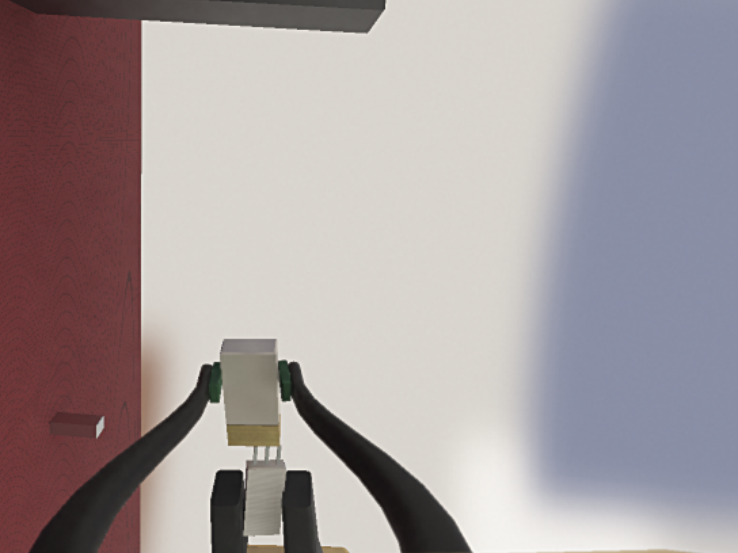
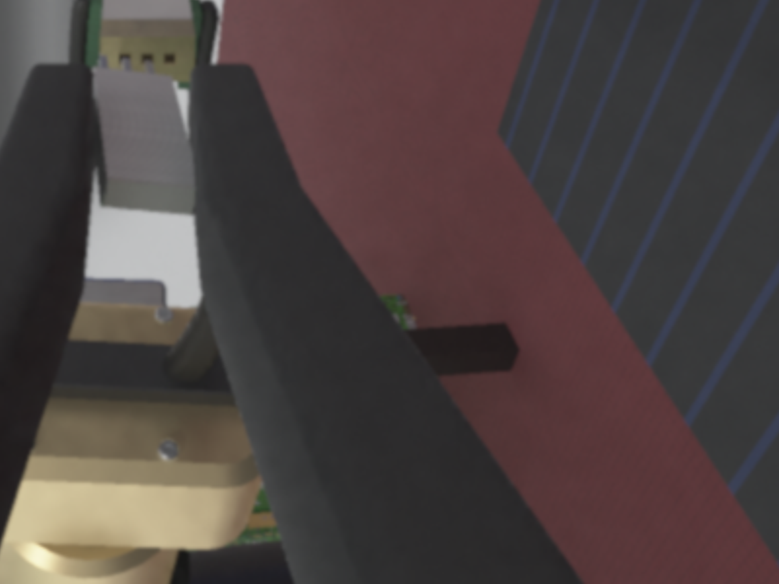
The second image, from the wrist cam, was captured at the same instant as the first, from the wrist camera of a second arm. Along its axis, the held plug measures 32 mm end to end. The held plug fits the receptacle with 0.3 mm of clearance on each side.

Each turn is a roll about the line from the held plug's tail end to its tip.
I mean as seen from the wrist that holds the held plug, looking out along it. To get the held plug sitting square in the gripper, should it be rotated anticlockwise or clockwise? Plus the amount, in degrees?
Anticlockwise, 12°

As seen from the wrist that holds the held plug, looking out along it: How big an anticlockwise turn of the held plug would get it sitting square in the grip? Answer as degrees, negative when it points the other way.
+12

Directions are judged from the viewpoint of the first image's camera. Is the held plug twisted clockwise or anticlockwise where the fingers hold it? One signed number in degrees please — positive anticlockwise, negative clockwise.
+12

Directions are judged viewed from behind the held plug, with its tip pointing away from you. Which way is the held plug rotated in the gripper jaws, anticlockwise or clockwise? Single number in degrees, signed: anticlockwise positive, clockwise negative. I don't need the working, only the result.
-12
